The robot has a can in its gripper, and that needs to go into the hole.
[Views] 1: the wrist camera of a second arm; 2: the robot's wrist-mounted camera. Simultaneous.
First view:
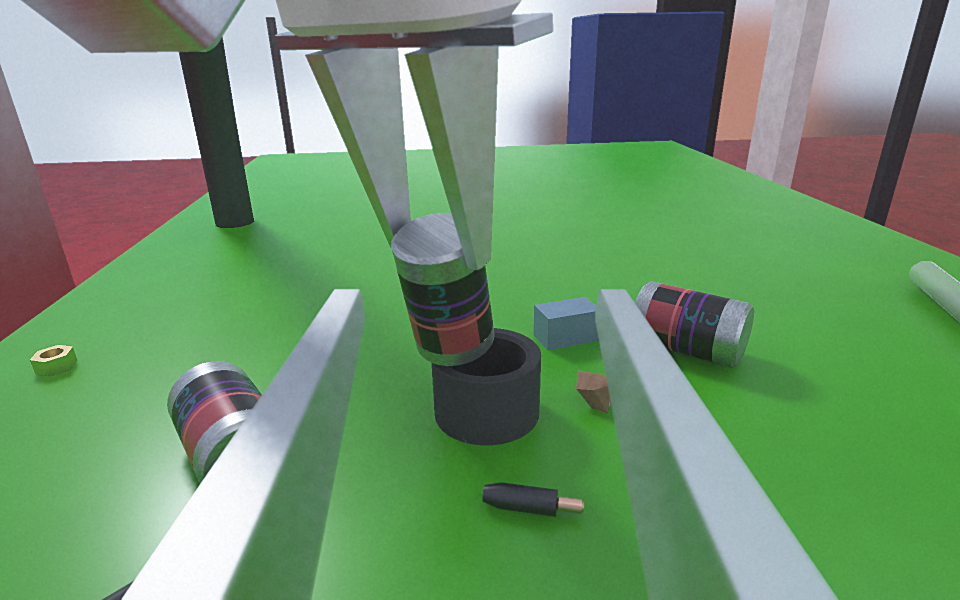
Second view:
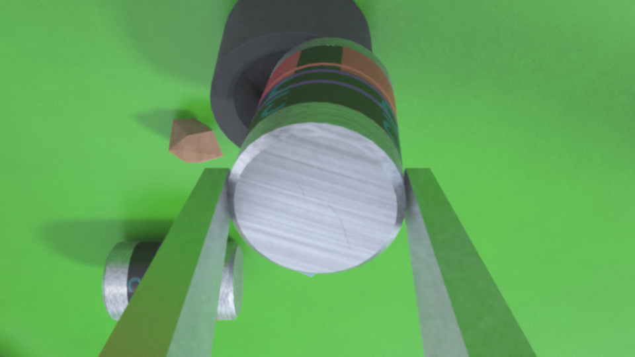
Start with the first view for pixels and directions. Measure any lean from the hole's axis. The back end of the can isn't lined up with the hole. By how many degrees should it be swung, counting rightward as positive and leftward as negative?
+6°

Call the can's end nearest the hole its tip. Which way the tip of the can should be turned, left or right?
It should be turned to the left.

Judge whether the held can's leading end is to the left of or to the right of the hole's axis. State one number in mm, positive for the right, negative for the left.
-15

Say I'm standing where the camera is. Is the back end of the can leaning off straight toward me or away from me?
Toward

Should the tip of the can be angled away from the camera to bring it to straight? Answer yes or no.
no
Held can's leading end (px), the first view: (455, 340)
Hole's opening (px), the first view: (486, 352)
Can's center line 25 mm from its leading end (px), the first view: (448, 301)
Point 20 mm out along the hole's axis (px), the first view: (485, 317)
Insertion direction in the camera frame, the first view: [0.02, 0.91, 0.42]
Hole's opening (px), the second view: (293, 106)
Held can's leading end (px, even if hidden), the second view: (330, 97)
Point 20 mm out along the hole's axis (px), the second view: (291, 146)
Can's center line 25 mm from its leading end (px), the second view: (325, 132)
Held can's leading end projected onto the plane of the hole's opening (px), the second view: (330, 83)
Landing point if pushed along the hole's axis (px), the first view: (456, 353)

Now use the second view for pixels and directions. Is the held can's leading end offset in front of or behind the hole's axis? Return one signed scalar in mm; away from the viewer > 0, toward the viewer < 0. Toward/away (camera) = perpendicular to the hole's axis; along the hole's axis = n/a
-9

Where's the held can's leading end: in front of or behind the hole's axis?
In front
